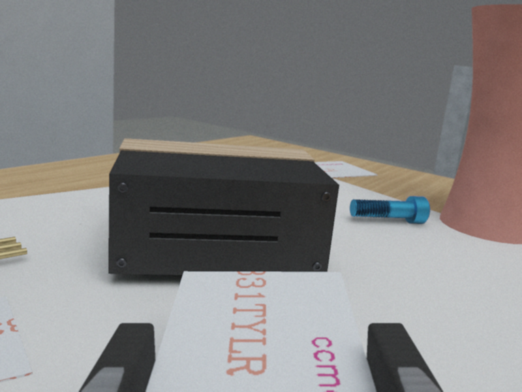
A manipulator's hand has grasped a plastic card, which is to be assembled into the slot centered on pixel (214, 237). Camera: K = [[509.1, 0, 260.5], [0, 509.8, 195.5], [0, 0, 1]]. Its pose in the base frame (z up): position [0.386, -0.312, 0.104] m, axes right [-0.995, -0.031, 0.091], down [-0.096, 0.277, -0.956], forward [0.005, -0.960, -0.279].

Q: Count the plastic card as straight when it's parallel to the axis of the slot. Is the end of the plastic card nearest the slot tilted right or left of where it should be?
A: right
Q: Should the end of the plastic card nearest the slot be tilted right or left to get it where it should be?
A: left
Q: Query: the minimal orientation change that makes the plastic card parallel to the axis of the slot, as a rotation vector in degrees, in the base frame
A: [3, 1, 9]
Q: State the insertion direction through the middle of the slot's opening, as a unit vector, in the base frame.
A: [0.19, -0.98, 0.00]
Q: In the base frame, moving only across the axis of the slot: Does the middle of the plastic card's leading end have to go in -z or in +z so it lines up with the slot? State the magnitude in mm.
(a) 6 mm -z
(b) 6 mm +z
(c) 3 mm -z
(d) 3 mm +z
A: a
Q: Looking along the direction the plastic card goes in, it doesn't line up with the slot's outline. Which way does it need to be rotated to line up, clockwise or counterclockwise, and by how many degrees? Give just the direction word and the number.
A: clockwise 5
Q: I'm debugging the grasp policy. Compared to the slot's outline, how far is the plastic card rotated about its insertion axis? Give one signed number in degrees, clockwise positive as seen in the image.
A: -5°
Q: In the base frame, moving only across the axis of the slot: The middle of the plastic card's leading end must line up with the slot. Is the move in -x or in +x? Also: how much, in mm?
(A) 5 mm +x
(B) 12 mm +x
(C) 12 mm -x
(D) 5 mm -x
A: B
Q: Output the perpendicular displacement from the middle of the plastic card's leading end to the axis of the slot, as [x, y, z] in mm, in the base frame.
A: [12.5, 2.4, -6.0]
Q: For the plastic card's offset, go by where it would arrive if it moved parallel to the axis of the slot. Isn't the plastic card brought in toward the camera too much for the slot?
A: Yes
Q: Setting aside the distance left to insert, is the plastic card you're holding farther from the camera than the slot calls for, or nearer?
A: Nearer
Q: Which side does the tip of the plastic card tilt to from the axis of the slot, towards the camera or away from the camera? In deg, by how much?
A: 0°
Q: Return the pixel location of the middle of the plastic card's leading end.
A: (262, 272)
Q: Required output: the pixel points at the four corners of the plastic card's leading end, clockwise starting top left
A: (188, 271), (336, 271), (336, 274), (188, 273)
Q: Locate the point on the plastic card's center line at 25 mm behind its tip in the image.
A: (261, 312)
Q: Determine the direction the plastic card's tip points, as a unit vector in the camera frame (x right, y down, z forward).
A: [0.01, -0.33, 0.94]
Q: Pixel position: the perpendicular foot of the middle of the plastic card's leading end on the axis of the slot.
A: (224, 288)
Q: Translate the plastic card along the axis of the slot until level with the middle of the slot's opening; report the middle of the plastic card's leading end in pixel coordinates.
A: (245, 225)
